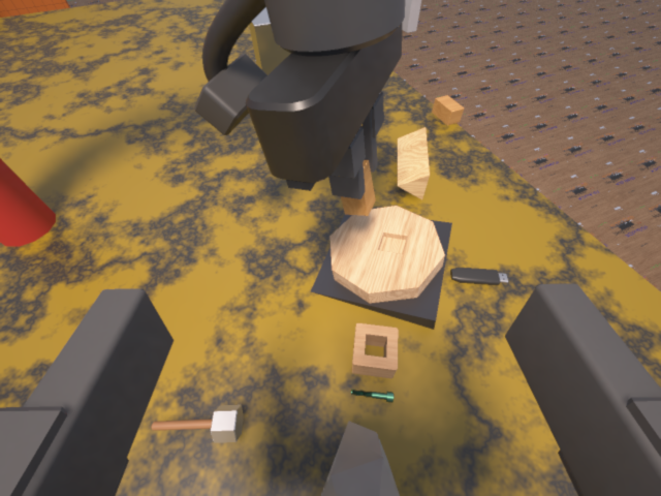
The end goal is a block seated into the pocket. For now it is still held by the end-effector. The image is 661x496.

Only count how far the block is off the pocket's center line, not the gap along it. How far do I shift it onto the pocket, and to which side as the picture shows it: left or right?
22.3 mm to the right

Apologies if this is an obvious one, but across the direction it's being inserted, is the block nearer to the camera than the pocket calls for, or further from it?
further

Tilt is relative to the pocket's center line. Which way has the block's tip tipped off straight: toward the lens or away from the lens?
Toward the lens, by 7°.

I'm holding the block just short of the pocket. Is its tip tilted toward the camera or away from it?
Toward the camera.
